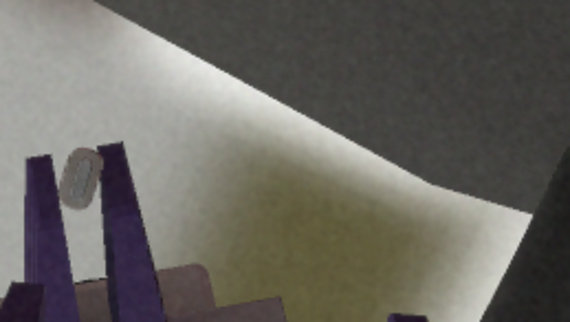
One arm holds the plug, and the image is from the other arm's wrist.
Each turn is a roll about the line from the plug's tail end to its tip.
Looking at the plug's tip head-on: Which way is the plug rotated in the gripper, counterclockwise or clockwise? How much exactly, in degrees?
26 degrees clockwise
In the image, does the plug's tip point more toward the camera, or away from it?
toward
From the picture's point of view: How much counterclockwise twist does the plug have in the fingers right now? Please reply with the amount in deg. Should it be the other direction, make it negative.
-26
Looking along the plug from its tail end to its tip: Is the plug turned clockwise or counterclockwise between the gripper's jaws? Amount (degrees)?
26 degrees counterclockwise
